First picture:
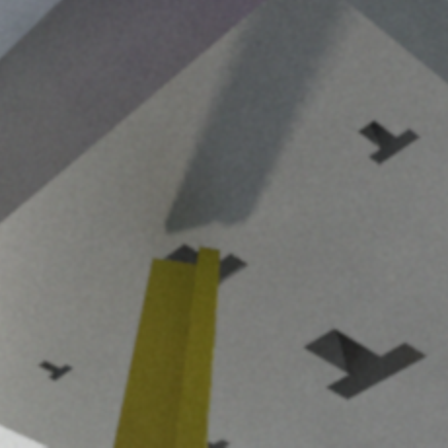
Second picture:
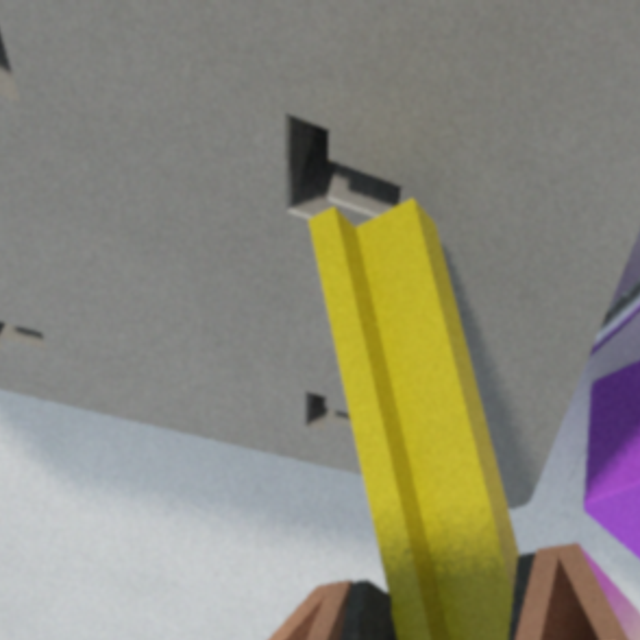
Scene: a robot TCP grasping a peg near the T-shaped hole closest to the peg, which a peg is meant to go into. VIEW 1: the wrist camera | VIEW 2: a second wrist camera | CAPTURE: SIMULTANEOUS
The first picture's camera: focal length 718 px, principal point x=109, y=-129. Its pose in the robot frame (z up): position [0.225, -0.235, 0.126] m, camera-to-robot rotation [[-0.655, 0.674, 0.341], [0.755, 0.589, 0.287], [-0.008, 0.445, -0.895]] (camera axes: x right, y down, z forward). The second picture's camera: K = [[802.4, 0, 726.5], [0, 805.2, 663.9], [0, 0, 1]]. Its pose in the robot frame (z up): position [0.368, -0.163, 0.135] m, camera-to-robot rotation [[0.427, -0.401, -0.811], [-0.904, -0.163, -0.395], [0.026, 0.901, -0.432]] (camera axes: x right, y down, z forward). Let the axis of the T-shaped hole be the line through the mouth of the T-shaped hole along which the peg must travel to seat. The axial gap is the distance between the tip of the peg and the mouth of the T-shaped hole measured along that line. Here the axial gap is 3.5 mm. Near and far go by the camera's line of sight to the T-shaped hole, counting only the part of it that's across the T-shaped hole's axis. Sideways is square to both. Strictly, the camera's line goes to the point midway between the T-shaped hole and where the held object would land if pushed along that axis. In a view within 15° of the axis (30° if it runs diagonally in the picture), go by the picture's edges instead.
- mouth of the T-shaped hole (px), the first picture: x=199, y=266
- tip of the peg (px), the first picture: x=185, y=272
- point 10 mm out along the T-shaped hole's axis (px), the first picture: x=206, y=327
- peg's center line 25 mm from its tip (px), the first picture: x=165, y=414
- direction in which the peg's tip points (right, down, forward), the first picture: [0.20, -0.17, 0.96]
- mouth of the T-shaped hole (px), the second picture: x=345, y=186
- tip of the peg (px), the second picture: x=382, y=229
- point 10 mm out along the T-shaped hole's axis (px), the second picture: x=328, y=248
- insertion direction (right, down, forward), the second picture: [-0.03, -0.90, 0.43]
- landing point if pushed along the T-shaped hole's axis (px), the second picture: x=387, y=208
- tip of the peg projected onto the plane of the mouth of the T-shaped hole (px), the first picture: x=183, y=252
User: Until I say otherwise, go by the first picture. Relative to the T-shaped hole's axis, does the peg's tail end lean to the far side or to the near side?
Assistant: near side
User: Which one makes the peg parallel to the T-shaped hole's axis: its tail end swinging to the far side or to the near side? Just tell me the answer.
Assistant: far side
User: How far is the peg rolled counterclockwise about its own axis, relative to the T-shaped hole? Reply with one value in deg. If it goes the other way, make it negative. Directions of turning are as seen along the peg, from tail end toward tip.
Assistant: 42
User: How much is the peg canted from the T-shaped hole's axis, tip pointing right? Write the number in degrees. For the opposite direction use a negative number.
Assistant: 9
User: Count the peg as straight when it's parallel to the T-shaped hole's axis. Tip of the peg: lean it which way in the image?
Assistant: Left
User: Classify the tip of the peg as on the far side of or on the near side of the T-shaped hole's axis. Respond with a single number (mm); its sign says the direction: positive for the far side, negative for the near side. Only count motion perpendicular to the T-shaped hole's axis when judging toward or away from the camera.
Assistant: -3.8
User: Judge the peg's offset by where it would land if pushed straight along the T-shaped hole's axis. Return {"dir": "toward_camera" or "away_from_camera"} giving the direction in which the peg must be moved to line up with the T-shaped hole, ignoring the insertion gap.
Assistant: {"dir": "away_from_camera"}
